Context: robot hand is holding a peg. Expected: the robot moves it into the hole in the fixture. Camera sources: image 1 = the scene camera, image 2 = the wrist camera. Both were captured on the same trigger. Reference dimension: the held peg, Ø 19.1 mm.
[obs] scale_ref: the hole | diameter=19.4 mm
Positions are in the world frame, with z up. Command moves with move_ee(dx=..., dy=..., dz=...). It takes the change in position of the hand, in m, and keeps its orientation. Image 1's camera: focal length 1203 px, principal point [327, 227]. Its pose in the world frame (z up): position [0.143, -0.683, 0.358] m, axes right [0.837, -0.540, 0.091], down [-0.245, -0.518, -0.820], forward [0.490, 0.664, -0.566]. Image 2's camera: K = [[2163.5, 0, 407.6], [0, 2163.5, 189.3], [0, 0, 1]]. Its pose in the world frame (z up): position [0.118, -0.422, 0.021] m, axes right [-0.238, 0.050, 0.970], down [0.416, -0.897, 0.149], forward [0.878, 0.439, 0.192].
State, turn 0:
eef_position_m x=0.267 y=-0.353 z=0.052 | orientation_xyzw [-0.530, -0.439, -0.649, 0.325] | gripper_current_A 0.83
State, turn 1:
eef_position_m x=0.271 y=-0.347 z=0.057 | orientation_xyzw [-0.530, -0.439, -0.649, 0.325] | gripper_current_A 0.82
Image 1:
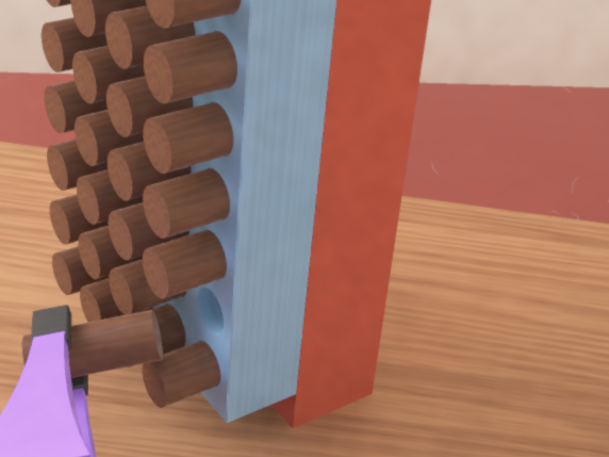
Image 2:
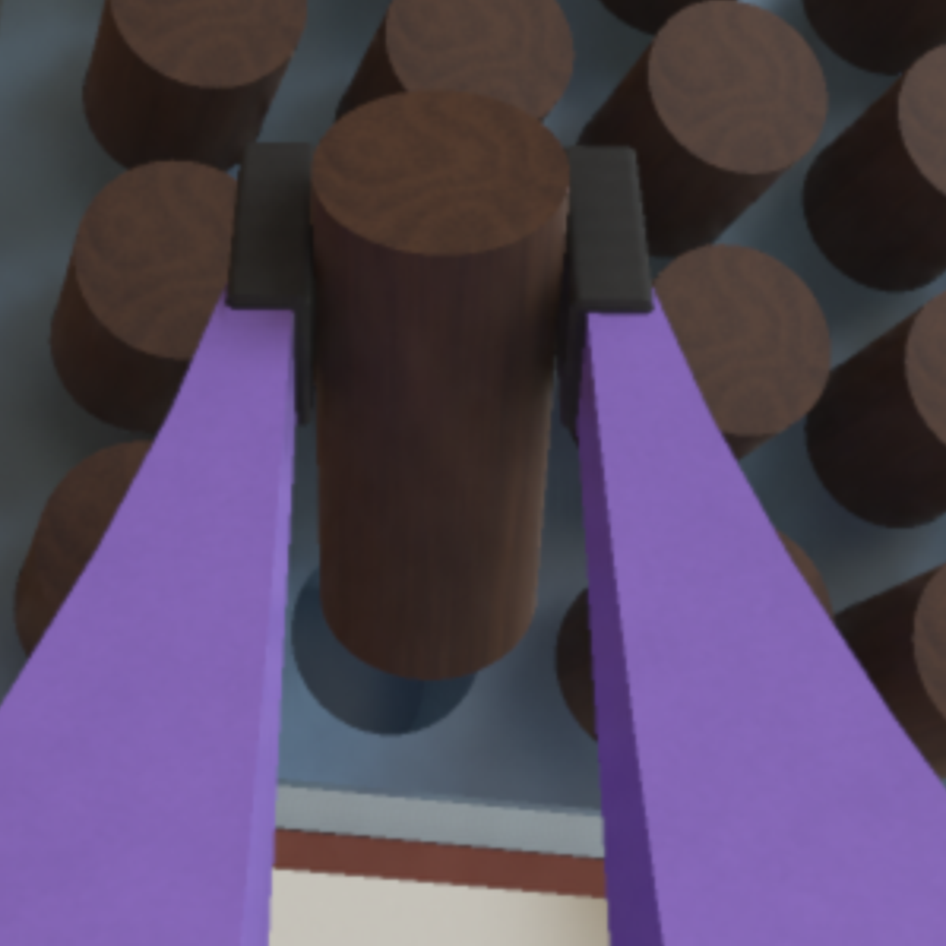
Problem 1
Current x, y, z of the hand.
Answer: x=0.271 y=-0.347 z=0.057
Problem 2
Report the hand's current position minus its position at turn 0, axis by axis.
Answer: x=0.004 y=0.006 z=0.005
